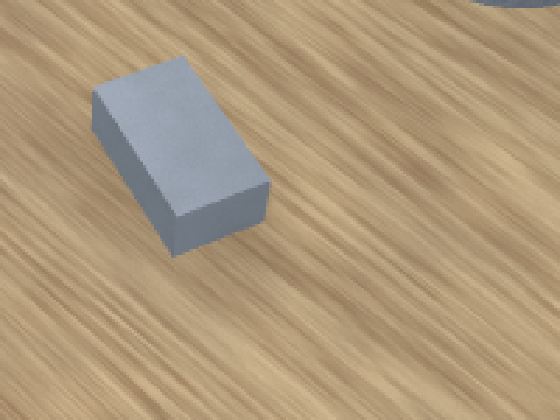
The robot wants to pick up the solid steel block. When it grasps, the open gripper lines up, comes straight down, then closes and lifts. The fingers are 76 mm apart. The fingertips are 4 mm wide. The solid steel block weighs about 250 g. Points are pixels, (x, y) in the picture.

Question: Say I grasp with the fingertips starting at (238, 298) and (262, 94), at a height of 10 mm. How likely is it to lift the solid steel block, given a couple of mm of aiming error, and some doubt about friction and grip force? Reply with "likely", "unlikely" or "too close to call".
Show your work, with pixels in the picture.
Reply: Way in: clear.
The fingers overlap it by 10 mm from their tips.
They meet a corner or a slope.
That's too steep for friction to hold.
Answer: unlikely
